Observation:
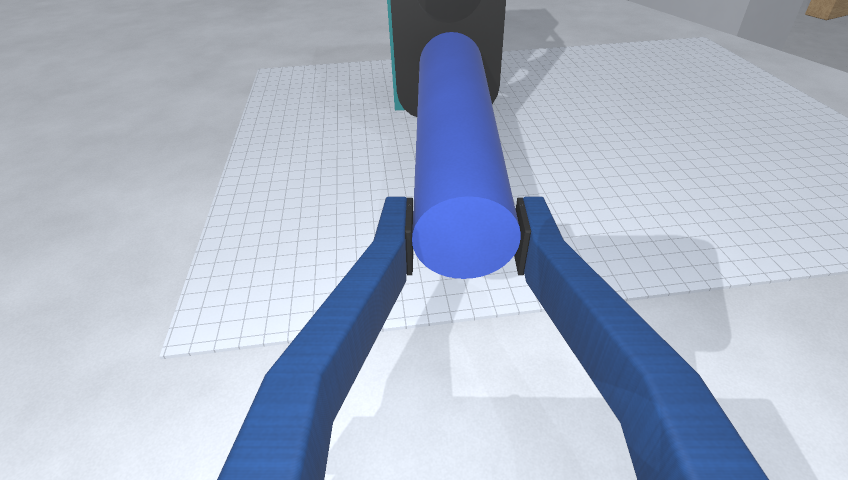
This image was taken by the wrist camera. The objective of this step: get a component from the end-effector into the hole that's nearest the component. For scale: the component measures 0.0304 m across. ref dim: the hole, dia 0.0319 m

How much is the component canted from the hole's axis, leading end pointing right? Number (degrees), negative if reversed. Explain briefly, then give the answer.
Leading end at (450, 64)
50 mm back along its center line: (454, 110)
If it were straight, that would be at (464, 109)
The difference has a component of 9.8 px left
At about 2.46 px/mm, that's 9.8 / 2.46 = 4.0 mm
Its tail end leans asin(4.0 / 50) = 5° that way, so its leading end points right
So: 5

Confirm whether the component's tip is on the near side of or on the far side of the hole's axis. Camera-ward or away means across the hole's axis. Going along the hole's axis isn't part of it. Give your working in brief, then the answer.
Leading end at (450, 64), hole at (449, 65)
Gap along the axis ≈ 4.3 mm
Pushed straight in, it lands at (449, 61)
Its miss has a component of 3.8 px to the near side
Scale that way ≈ 1.97 px/mm
Offset = 3.8 / 1.97 = 1.9 mm
So: Near side
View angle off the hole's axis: 22 degrees
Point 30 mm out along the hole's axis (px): (456, 89)
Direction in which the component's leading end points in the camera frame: [0.00, -0.64, 0.77]
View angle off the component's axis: 21 degrees
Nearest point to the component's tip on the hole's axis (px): (450, 68)
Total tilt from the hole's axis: 5 degrees
